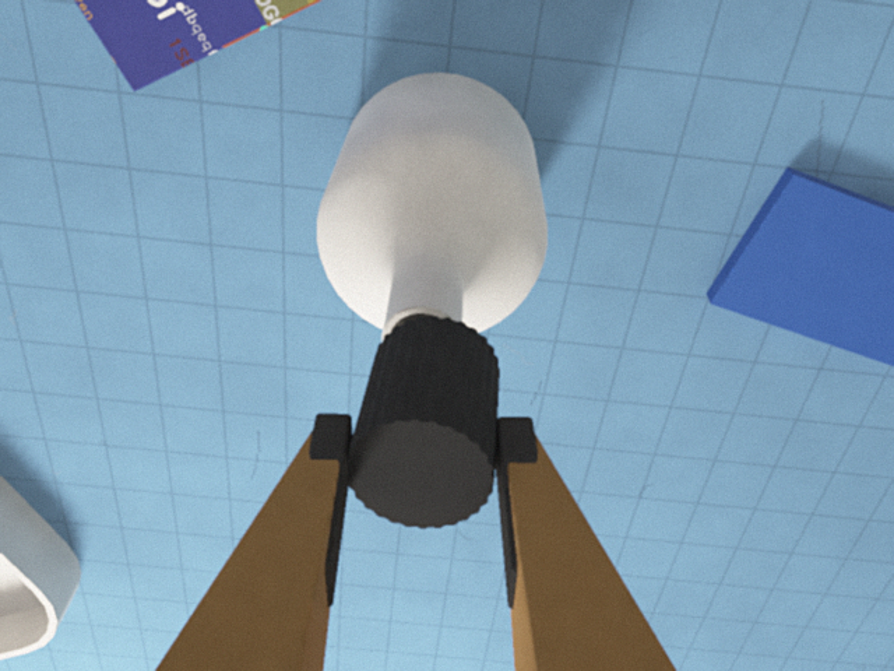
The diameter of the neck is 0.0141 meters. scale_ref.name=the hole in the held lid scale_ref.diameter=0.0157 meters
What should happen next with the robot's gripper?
Tilt the held lid's back end 3.1° right, pivoting on its leading end. Shift the held lid 3 mm left. Then slide it straight on.
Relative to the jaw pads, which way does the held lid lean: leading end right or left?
Right
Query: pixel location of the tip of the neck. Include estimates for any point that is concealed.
(421, 340)
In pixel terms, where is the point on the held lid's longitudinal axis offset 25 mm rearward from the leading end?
(419, 474)
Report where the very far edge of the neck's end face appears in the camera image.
(419, 372)
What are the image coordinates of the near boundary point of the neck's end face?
(424, 307)
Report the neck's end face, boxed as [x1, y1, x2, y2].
[382, 307, 461, 372]
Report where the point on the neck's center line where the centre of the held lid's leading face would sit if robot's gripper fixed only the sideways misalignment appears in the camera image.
(419, 365)
